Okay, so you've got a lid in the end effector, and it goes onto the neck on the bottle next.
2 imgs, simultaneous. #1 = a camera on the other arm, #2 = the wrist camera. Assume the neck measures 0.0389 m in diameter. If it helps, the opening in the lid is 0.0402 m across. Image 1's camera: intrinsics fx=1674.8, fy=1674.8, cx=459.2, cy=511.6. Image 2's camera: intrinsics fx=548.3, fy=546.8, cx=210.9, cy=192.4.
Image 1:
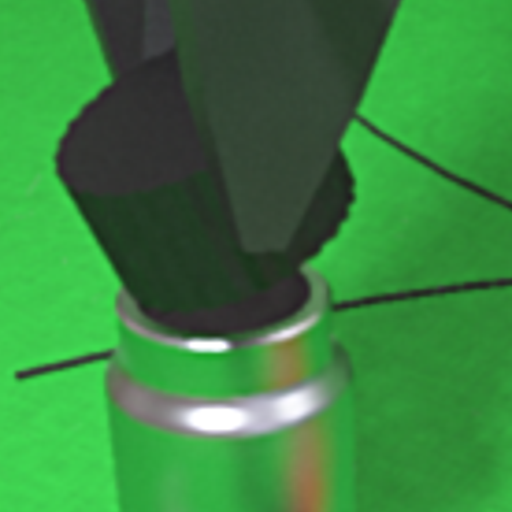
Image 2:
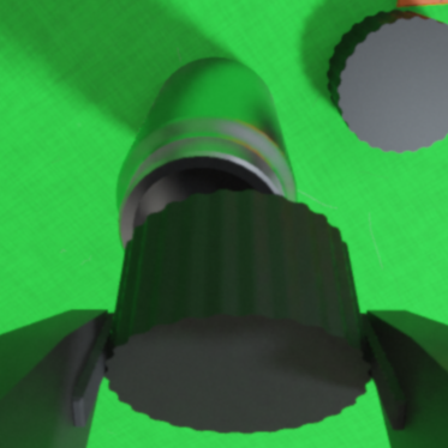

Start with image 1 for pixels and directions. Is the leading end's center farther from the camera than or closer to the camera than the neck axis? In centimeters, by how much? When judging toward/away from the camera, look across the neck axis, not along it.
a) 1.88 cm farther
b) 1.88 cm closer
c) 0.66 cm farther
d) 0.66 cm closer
d
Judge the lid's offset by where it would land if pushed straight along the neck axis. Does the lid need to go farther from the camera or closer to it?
Farther from the camera, by 6.6 mm.
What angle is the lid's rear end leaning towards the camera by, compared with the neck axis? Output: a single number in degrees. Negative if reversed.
7
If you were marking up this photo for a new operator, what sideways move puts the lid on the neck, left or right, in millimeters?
Left, 3.1 mm
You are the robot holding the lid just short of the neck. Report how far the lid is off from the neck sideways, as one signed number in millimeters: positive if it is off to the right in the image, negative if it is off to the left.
+3.1 mm
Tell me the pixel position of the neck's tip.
(223, 292)
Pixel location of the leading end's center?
(237, 226)
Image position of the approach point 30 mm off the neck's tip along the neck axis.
(212, 134)
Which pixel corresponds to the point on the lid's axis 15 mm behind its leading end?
(200, 155)
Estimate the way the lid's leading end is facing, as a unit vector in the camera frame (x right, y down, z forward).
[0.32, 0.67, 0.67]
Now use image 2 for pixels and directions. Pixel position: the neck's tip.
(203, 233)
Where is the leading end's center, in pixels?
(235, 267)
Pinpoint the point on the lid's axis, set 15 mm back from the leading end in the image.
(236, 335)
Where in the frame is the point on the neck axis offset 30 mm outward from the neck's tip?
(194, 314)
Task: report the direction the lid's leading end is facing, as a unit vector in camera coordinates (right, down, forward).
[0.02, -0.72, 0.70]
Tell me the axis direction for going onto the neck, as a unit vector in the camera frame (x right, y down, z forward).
[0.03, -0.41, 0.91]
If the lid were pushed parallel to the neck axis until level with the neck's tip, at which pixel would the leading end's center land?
(235, 229)
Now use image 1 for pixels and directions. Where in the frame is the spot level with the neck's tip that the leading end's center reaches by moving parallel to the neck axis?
(242, 308)
